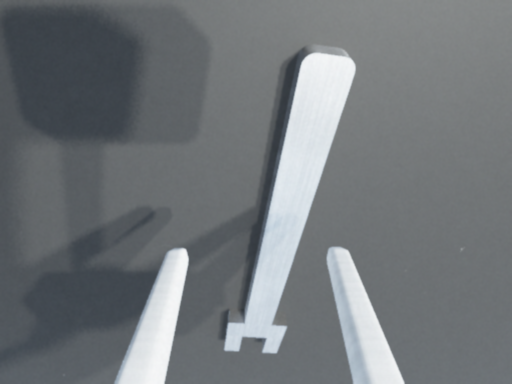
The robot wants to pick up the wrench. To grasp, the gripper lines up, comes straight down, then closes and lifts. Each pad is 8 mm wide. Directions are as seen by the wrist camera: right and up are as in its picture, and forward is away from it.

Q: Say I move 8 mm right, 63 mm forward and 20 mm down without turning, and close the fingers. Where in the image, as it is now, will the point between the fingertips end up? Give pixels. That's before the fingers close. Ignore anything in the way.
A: [271, 267]

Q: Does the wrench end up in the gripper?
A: Yes

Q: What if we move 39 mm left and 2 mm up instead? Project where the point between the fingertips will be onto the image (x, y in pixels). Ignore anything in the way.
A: [135, 247]

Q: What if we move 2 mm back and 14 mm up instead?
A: [257, 212]

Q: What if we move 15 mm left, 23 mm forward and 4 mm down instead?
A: [218, 252]
